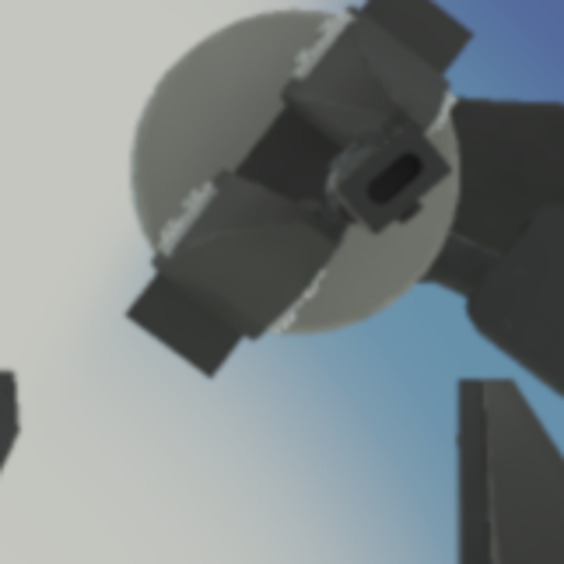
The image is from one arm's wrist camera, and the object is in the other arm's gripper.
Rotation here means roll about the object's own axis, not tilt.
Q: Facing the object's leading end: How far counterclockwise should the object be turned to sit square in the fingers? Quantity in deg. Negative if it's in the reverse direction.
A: 13

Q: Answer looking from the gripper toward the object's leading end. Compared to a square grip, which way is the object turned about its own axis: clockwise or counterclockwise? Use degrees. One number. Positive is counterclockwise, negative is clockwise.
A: 13

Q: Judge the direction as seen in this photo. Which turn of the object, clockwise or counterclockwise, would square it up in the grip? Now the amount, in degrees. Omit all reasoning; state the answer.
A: 13° counterclockwise

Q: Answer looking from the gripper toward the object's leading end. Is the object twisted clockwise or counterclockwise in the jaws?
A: Counterclockwise
